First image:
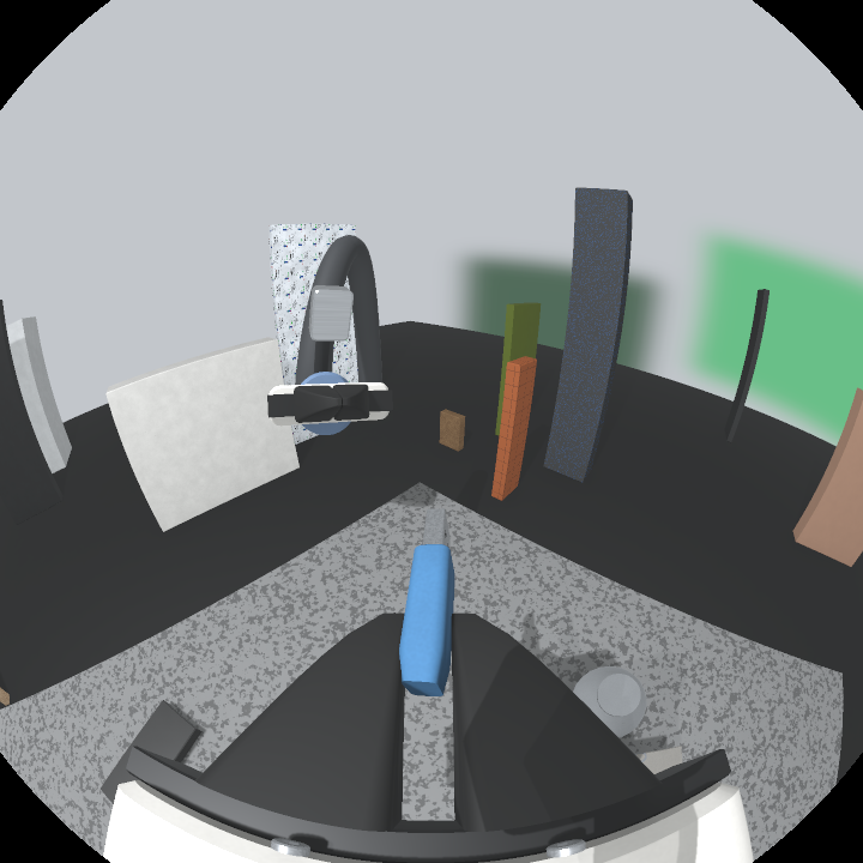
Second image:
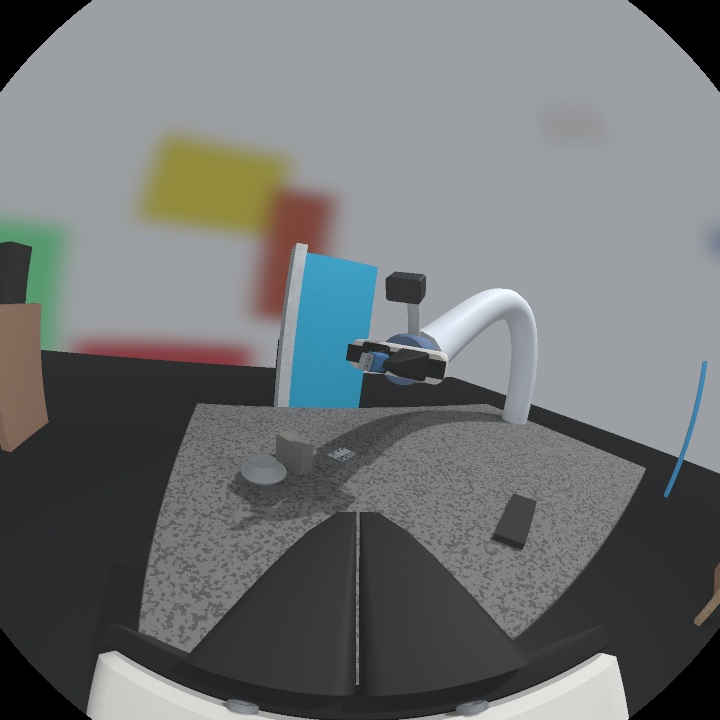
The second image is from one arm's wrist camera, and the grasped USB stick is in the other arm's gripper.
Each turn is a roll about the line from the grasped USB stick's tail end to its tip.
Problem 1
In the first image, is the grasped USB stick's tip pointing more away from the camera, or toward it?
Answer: away
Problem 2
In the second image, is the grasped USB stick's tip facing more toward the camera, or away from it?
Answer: toward
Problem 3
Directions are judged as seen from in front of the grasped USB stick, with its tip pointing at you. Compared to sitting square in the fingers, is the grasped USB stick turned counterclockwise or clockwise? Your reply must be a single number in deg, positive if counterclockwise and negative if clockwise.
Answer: -9
